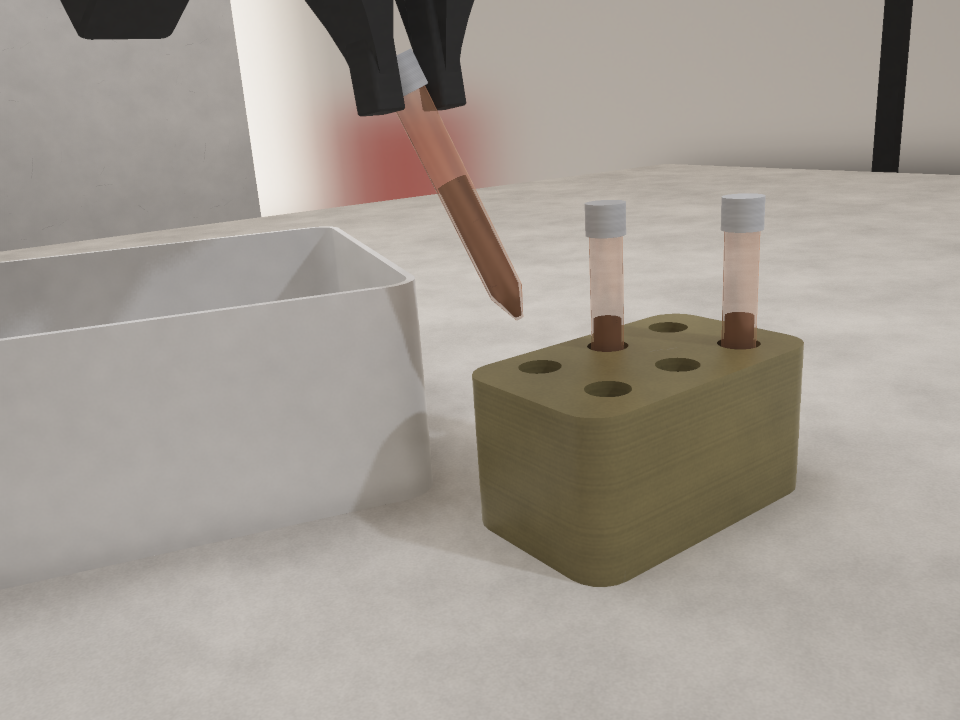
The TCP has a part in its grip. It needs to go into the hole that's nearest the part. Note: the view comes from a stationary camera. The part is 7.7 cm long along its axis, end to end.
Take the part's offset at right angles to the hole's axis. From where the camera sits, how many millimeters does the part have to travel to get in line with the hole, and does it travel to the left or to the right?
5.1 mm, to the right

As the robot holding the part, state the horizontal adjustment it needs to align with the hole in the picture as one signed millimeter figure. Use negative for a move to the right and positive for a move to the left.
-5.1 mm

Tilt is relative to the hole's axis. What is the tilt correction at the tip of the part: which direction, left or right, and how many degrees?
Left, 22.2°

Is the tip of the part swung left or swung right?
It's swung right.

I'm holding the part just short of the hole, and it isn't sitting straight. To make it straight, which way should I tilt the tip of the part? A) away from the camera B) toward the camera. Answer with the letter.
B

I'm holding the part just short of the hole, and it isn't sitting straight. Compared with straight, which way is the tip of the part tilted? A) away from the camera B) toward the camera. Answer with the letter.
A

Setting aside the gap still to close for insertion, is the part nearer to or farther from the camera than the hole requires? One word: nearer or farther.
farther

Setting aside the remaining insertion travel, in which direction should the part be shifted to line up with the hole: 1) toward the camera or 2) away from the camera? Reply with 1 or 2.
1

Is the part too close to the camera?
No.
